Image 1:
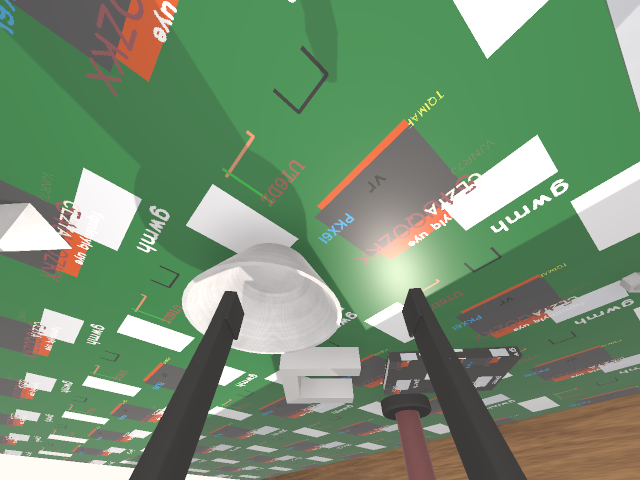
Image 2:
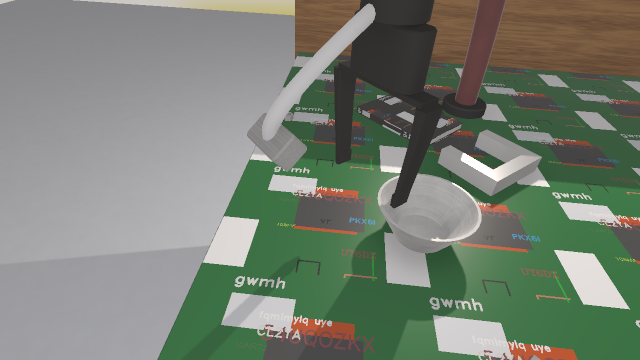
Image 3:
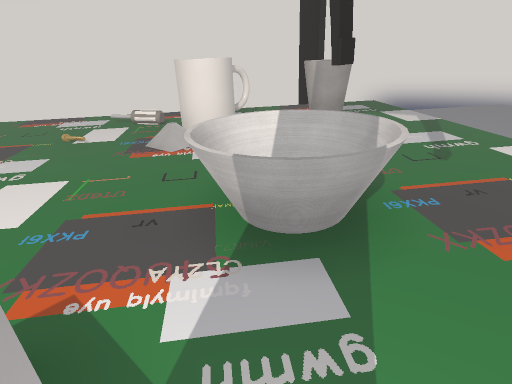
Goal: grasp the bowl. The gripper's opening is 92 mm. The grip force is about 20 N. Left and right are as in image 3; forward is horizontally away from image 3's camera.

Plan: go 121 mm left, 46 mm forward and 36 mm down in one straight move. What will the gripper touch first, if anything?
Nothing
